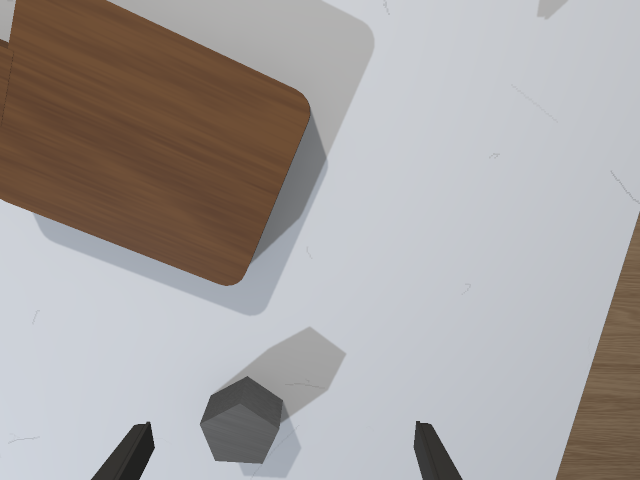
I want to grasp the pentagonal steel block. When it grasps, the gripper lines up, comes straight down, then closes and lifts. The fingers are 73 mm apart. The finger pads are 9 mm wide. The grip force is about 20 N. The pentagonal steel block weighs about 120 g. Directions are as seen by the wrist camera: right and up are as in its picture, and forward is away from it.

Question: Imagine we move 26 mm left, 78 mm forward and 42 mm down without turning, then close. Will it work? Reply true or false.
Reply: true
